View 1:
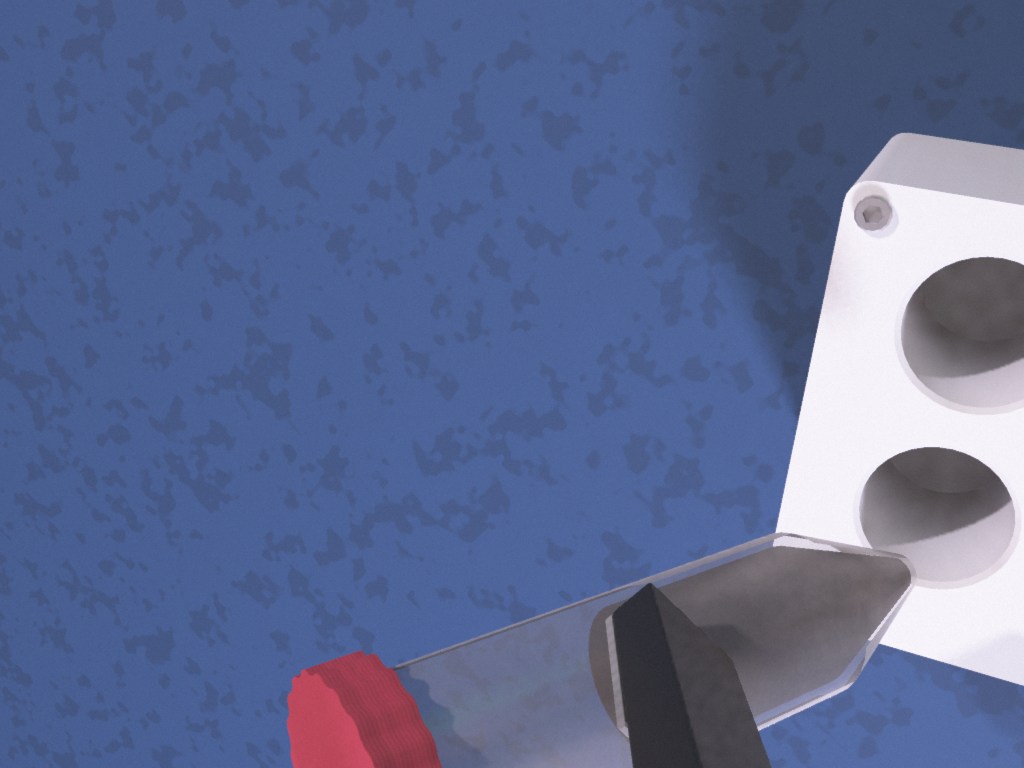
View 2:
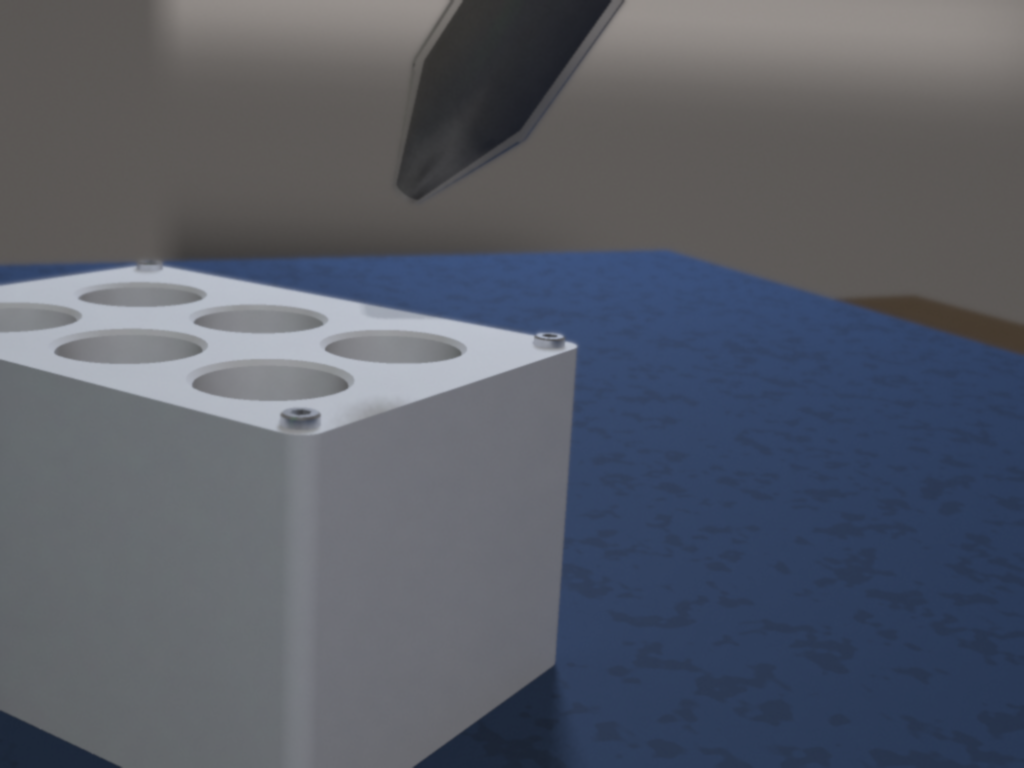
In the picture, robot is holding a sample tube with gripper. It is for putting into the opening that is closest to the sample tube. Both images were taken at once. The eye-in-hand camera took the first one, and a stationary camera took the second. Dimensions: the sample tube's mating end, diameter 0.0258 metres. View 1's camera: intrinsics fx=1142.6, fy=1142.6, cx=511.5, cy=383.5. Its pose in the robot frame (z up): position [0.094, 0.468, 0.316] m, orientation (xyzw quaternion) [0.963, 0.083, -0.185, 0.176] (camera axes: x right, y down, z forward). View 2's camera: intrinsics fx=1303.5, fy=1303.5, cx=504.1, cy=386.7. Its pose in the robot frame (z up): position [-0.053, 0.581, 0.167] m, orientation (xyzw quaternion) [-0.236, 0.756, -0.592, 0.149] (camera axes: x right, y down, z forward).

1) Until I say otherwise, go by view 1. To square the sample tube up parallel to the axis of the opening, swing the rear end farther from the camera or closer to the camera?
Closer

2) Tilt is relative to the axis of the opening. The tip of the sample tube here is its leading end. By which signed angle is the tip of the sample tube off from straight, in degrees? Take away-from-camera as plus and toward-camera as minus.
-2°

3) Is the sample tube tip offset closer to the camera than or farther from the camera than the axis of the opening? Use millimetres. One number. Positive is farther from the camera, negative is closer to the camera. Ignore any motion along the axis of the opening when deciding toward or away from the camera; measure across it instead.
-3.4

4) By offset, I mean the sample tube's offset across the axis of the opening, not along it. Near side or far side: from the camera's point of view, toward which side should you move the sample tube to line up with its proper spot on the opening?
Far side

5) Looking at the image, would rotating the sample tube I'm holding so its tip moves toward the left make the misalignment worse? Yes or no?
No

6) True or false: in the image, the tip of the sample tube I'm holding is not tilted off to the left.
True
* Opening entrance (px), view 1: x=934, y=517
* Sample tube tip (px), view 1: x=900, y=572
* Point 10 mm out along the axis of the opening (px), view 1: x=931, y=540
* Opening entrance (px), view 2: x=393, y=345
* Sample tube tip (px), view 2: x=406, y=193
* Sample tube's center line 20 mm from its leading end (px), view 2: x=462, y=111
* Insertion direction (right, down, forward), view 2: [-0.05, 0.97, 0.25]
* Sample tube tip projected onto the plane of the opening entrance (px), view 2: x=400, y=351
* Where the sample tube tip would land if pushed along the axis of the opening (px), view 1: x=915, y=497

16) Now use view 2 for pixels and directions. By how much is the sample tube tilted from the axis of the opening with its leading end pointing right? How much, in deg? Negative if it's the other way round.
-30
